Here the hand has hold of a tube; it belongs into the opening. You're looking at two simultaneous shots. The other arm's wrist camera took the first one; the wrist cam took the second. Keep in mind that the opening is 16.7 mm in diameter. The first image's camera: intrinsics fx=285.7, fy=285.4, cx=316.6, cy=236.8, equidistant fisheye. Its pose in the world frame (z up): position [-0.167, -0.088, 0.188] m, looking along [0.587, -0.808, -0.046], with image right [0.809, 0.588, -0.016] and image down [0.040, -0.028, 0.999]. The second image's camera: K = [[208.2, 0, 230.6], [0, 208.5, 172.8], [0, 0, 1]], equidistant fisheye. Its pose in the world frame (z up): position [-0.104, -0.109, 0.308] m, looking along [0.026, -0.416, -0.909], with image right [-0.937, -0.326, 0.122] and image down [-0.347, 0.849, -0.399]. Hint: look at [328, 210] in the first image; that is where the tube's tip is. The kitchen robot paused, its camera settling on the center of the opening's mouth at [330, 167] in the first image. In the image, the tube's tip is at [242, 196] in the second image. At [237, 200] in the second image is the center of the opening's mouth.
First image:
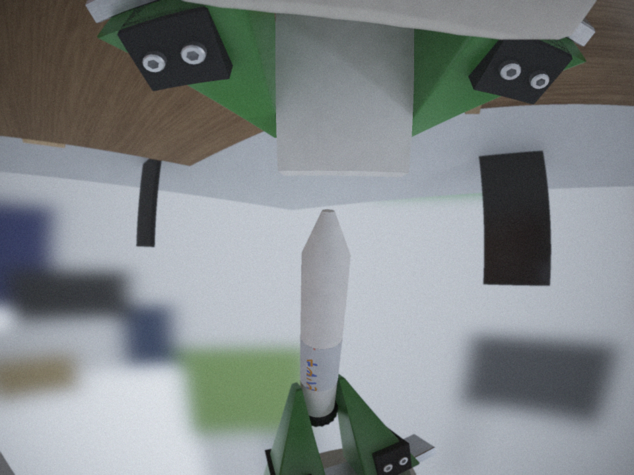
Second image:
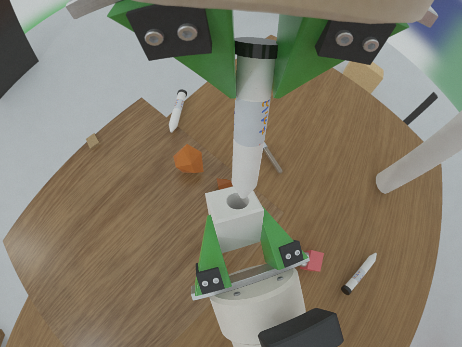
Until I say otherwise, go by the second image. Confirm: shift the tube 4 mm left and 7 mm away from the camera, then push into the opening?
No. Swing the tube's rear end 3.8° left and 4.5° away from the camera, pivoting on its tip. Then make that move, and push it straight in.
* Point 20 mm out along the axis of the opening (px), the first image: [330, 224]
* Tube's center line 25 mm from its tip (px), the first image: [324, 282]
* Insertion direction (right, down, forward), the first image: [0.00, -0.91, -0.42]
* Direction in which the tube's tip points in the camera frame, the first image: [0.04, -0.94, -0.33]
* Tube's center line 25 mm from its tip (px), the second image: [245, 169]
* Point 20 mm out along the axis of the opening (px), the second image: [237, 180]
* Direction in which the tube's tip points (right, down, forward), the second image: [-0.03, 0.71, 0.71]
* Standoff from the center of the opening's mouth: 12 mm
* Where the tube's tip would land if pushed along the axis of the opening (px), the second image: [242, 207]
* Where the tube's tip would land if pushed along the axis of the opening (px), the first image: [328, 172]
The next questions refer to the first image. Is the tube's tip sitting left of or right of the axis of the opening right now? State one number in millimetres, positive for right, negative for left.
-1
